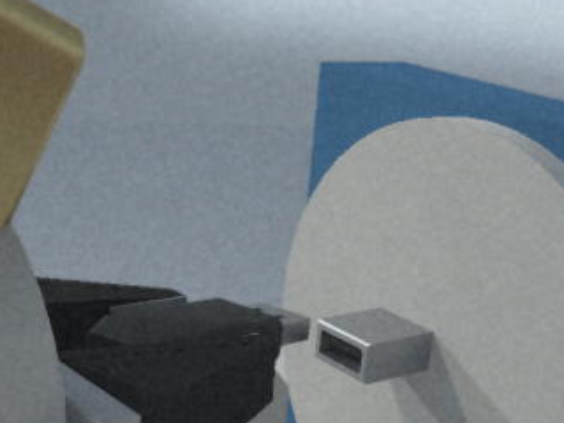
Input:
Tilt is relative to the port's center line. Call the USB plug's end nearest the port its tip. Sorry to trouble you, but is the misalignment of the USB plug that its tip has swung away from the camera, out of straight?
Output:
Yes
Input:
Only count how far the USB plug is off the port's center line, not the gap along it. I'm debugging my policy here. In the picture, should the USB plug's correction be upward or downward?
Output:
Downward
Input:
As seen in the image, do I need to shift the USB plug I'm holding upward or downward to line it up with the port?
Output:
downward
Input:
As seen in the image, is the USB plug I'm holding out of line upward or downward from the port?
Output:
upward
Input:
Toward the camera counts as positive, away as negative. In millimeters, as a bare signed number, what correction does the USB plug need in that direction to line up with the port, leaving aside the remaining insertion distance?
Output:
5.2
